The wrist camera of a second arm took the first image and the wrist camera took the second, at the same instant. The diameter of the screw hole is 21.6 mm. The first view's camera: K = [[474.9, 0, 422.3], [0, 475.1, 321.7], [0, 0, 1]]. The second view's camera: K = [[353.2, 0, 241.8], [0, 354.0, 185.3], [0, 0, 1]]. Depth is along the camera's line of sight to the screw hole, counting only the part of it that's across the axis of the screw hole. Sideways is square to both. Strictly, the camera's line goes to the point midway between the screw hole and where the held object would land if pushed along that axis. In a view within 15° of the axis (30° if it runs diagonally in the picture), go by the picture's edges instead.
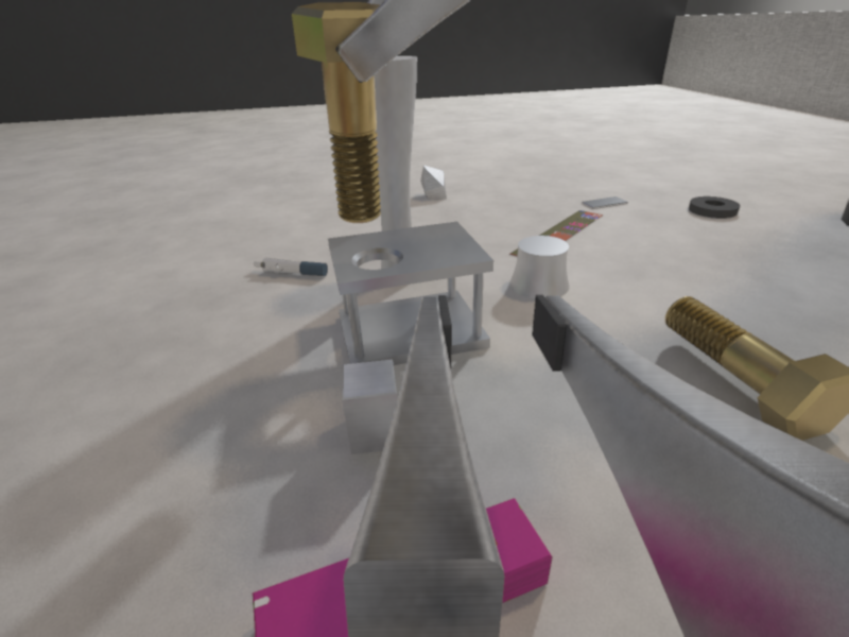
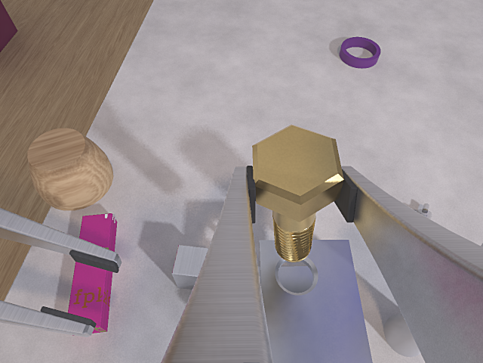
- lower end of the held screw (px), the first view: (359, 214)
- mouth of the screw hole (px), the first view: (377, 258)
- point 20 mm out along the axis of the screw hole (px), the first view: (373, 219)
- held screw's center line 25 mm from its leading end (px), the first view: (355, 159)
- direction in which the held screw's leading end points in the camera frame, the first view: [-0.01, 0.78, 0.62]
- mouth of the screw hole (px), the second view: (296, 273)
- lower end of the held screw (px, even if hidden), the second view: (293, 245)
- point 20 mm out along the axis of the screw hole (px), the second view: (301, 260)
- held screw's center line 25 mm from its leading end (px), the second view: (293, 225)
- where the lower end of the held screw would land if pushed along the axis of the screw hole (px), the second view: (287, 262)
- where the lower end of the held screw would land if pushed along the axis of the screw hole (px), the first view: (365, 263)

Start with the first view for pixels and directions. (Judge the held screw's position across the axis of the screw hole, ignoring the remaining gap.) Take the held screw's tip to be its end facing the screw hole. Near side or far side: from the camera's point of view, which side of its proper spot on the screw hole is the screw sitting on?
Near side

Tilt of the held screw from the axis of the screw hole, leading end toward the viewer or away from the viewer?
away

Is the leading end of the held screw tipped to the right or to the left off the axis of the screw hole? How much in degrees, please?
2° left

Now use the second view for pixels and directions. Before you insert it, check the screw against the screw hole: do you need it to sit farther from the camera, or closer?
Closer

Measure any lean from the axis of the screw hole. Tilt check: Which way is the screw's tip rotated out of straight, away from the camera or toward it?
The tip is rotated 4° away from the camera.

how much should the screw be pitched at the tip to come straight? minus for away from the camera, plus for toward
+4°
